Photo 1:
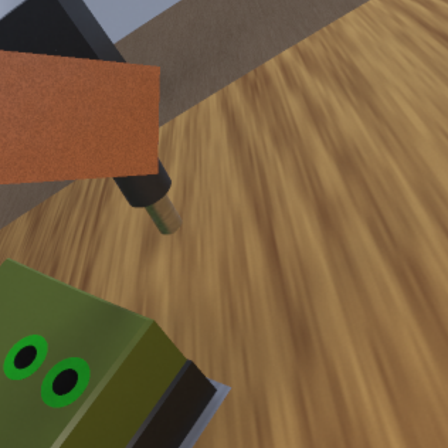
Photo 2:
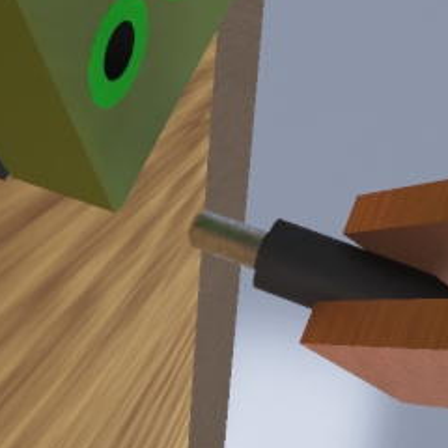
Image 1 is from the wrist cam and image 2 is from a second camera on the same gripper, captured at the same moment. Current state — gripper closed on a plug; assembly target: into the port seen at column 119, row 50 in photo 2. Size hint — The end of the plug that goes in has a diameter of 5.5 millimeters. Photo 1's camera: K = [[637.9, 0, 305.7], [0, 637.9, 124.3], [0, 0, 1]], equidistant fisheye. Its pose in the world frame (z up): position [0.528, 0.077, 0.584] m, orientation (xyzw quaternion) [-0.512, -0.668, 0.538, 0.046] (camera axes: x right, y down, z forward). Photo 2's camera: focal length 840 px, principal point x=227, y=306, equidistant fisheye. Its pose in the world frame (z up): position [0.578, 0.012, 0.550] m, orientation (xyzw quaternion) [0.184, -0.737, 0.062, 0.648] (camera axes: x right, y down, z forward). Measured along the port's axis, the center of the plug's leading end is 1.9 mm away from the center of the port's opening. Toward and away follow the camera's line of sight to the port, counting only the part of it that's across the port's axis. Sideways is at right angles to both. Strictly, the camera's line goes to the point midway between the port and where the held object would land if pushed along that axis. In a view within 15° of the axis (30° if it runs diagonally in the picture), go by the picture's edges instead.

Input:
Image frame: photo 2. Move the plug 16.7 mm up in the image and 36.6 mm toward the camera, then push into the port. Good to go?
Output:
Yes. It's already straight, so go ahead.
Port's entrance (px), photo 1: x=65, y=382
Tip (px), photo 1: x=172, y=228
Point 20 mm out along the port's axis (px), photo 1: x=2, y=320
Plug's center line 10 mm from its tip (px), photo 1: x=151, y=194
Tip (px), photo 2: x=194, y=226
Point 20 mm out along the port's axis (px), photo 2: x=312, y=106
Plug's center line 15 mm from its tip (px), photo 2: x=294, y=263
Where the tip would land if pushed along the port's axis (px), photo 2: x=181, y=222
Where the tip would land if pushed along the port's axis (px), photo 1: x=176, y=234
